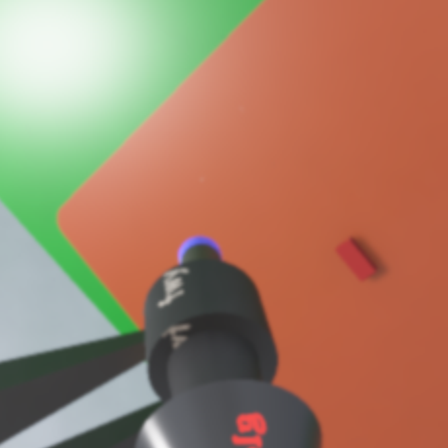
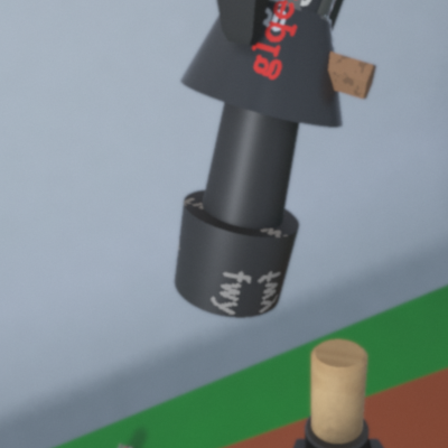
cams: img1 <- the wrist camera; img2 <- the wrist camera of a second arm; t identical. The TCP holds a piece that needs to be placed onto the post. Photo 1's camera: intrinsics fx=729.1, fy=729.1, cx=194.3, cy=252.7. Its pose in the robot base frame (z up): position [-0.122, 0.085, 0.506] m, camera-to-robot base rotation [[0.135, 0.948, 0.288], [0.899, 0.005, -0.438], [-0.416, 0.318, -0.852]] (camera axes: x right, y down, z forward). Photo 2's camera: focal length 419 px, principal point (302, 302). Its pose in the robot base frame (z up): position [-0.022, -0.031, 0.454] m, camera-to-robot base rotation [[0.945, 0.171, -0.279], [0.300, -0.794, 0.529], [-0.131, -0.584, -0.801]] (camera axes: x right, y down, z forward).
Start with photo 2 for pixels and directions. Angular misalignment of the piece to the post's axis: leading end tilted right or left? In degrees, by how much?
15° left
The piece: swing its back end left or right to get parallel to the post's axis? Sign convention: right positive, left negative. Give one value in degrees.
-15
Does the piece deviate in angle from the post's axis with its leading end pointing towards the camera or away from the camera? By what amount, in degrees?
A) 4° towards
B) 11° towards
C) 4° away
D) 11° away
C
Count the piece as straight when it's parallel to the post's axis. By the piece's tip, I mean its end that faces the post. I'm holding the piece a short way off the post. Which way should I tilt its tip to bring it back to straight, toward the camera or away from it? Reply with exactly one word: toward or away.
toward
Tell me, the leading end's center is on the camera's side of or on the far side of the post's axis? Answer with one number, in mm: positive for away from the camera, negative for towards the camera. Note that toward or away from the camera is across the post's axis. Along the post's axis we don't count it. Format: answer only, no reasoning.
9.5
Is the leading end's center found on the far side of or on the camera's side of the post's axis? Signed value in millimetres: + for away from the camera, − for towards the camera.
9.5
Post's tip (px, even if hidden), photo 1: (219, 397)
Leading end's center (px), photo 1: (202, 308)
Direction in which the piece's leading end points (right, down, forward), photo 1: [-0.10, -0.50, 0.86]
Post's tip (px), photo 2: (339, 352)
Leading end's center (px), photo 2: (228, 287)
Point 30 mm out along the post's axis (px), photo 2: (343, 229)
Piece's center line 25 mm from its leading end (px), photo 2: (248, 186)
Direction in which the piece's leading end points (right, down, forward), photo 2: [-0.25, 0.83, 0.50]
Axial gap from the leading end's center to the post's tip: 13.4 mm
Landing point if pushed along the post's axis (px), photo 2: (233, 335)
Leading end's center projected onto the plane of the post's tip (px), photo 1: (200, 289)
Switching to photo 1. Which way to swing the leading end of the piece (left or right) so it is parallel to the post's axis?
Right
